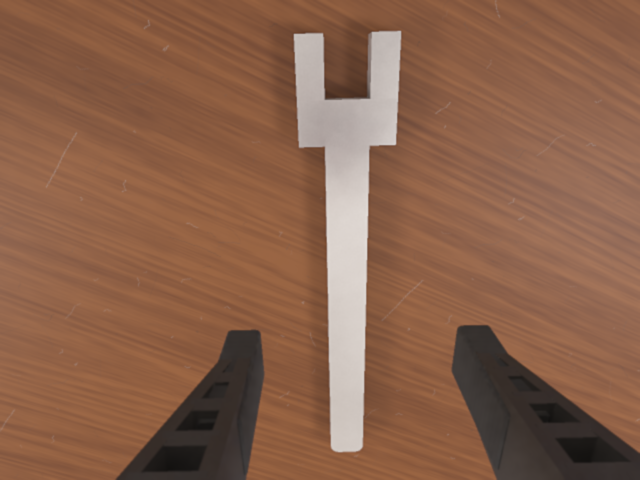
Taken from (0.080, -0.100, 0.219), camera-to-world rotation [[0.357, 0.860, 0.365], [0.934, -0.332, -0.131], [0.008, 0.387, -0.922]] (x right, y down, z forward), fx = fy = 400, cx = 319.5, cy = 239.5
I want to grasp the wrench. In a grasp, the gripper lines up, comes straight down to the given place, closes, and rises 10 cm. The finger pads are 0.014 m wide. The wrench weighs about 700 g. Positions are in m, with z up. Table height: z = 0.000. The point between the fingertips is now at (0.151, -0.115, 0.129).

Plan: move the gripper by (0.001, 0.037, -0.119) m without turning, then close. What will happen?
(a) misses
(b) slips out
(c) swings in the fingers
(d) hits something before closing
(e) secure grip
d
